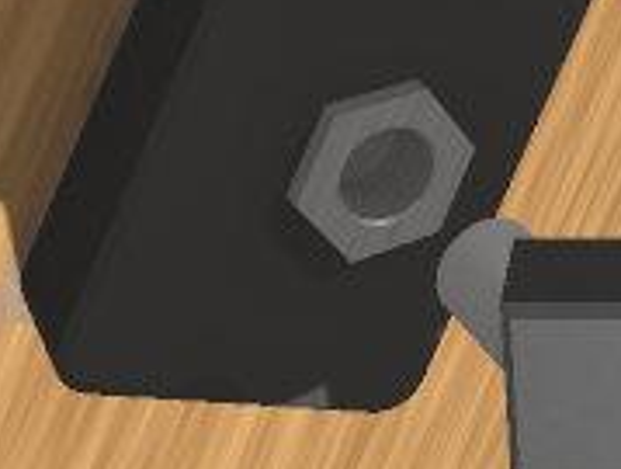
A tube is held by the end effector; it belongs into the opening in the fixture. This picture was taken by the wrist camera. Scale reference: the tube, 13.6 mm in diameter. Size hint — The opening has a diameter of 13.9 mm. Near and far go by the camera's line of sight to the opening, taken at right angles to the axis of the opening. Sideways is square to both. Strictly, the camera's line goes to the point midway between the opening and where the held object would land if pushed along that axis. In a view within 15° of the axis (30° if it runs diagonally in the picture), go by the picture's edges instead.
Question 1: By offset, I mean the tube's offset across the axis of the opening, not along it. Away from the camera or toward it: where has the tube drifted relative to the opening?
Away from it
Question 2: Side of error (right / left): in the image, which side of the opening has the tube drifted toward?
Right
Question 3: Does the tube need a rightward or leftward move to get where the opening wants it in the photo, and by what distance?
Leftward, 0.7 mm
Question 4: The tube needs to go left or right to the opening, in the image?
Left
